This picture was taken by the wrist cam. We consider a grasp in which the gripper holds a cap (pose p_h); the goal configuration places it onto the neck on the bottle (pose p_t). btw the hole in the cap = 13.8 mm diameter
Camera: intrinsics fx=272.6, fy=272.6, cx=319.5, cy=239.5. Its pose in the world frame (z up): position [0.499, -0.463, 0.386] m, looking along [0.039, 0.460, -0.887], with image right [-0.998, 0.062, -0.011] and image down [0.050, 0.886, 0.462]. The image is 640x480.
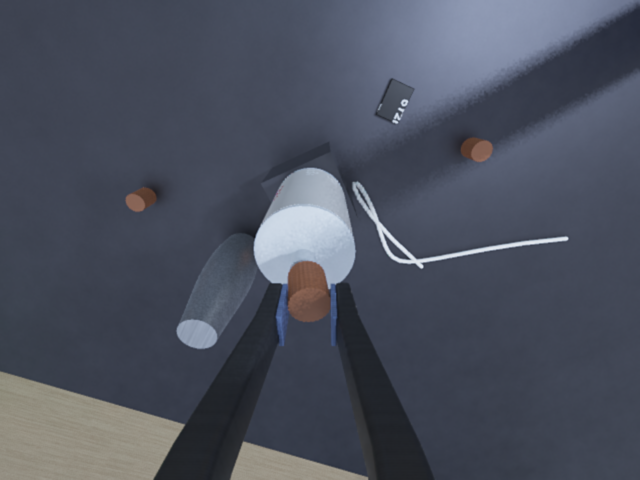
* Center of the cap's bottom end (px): (306, 276)
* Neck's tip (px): (302, 271)
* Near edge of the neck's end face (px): (303, 259)
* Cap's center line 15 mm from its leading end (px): (308, 297)
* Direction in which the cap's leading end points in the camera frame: [-0.11, -0.46, 0.88]
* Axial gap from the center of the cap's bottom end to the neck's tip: 4.7 mm
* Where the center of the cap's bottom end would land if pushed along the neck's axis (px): (307, 271)
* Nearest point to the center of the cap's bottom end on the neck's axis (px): (301, 276)
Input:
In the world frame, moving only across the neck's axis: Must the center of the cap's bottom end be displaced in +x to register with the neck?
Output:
Yes
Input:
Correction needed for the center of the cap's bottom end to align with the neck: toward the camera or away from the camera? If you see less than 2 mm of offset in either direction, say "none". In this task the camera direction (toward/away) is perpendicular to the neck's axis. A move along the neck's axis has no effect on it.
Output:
none
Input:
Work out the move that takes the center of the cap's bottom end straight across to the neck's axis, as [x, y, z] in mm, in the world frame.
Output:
[2.1, 0.0, 0.0]
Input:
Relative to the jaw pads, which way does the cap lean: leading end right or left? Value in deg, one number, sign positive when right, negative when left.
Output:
-7
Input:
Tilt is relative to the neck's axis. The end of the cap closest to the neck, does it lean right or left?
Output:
It leans left.
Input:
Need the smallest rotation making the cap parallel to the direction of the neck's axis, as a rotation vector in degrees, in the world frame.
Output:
[0, 7, 0]
